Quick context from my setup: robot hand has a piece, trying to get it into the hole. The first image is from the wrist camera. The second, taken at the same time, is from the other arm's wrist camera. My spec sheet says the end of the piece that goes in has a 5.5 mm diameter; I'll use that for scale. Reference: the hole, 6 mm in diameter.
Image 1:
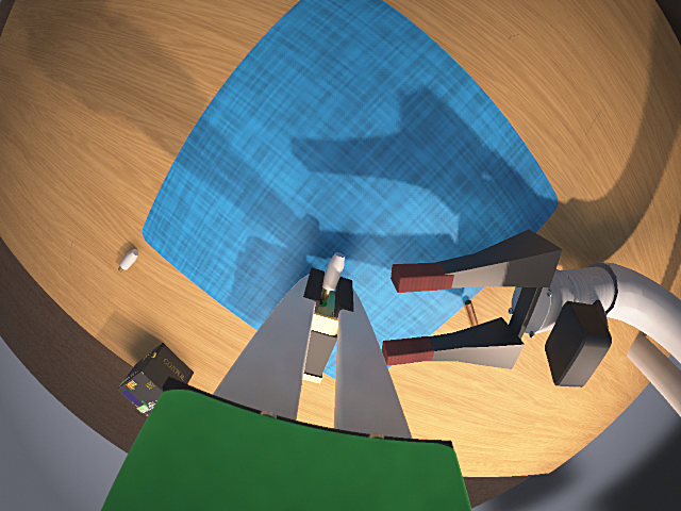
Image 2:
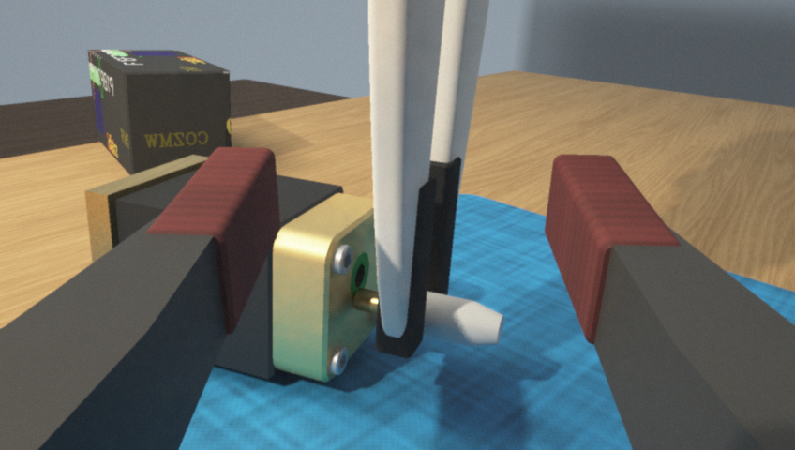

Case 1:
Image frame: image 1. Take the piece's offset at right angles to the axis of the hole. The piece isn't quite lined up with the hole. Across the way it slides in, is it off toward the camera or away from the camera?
away
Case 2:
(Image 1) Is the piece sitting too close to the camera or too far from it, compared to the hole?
Too far
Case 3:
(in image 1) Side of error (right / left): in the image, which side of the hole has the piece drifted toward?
Right
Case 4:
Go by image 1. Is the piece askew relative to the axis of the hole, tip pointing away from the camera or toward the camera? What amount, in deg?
0°
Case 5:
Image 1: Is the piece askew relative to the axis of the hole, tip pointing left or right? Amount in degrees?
0°
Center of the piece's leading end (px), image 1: (323, 299)
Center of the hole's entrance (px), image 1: (319, 301)
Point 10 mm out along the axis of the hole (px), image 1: (323, 290)
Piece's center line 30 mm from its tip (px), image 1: (337, 262)
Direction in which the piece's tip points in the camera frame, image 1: [-0.33, 0.87, 0.37]
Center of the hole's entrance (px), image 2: (359, 275)
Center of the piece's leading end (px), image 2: (355, 297)
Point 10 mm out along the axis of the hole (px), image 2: (398, 283)
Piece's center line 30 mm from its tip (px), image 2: (474, 324)
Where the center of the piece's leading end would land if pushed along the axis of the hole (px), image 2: (354, 297)
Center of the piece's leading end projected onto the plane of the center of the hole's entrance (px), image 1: (323, 299)
